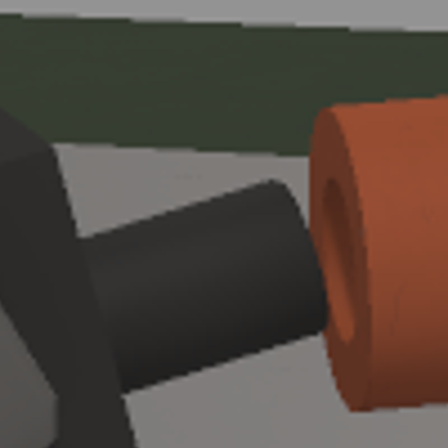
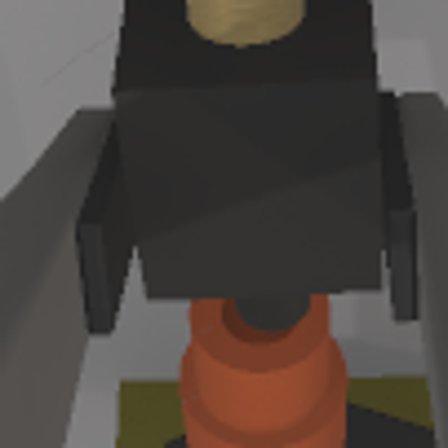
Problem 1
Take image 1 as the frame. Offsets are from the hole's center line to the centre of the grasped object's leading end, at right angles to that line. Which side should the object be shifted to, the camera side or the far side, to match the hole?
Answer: The camera side, 1.4 mm.
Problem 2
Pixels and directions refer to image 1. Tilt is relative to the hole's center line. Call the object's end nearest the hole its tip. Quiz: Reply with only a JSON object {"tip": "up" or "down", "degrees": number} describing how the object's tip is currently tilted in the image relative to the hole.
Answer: {"tip": "up", "degrees": 11.9}
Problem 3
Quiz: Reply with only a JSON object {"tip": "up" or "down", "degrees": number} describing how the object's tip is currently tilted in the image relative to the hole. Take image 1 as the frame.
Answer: {"tip": "up", "degrees": 11.9}
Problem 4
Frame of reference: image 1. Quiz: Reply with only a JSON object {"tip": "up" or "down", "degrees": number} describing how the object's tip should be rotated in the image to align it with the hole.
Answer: {"tip": "down", "degrees": 11.9}
